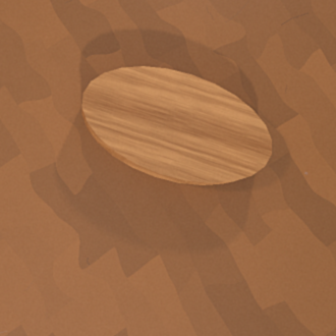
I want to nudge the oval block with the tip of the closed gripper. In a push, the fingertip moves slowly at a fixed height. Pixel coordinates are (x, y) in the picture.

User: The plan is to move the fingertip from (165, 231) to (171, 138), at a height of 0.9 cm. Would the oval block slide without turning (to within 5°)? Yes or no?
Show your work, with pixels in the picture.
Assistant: In the picture, it goes mostly up.
The center of mass is at (172, 126).
The push's line passes through the center of mass.
Pushing up, through the center of mass, slides it with almost no turn.
Answer: Yes
